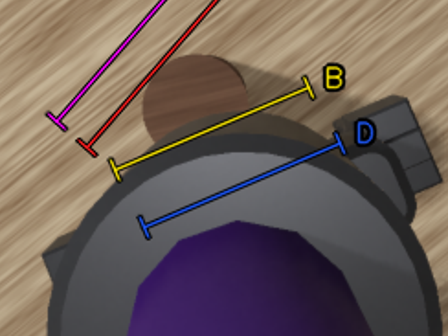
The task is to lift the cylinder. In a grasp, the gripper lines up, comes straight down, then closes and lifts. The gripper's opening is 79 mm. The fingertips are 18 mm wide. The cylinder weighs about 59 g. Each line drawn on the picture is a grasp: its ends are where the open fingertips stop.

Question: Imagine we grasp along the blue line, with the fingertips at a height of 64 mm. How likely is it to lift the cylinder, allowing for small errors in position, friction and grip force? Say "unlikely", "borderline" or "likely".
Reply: unlikely
